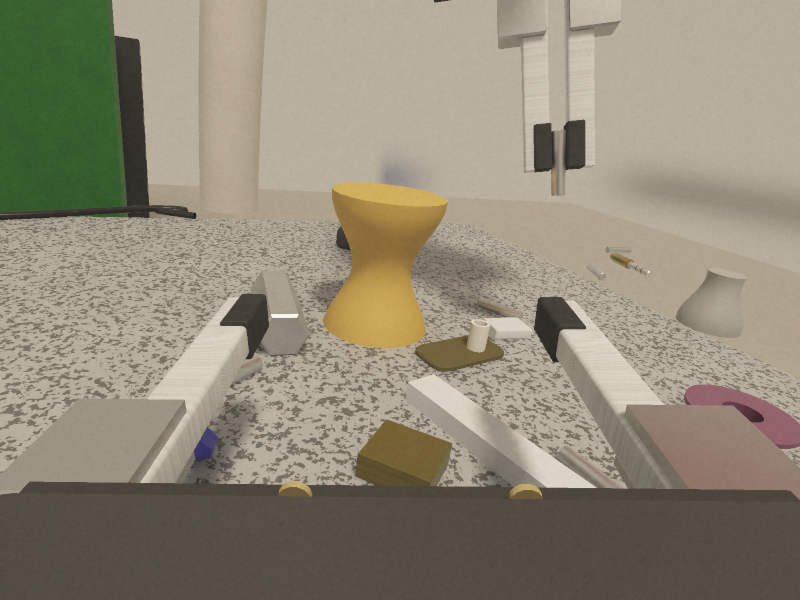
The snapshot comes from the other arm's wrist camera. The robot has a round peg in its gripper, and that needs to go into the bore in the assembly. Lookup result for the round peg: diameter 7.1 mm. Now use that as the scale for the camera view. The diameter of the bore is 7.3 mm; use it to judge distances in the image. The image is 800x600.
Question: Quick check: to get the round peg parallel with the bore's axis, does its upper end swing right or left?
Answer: Right
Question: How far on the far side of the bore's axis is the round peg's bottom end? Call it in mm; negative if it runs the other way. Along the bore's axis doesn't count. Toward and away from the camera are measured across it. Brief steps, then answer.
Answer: Tip at (558, 195), bore at (480, 323)
Gap along the axis ≈ 72.7 mm
Pushed straight in, it lands at (527, 323)
Its miss has a component of 10.3 px away from the camera
Scale that way ≈ 0.66 px/mm
Offset = 10.3 / 0.66 = 15.6 mm
Answer: 15.6
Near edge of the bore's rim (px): (479, 325)
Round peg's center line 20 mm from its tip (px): (558, 155)
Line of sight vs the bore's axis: 68 deg
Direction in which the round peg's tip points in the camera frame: [0.09, 0.95, 0.30]
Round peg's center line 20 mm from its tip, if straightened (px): (567, 155)
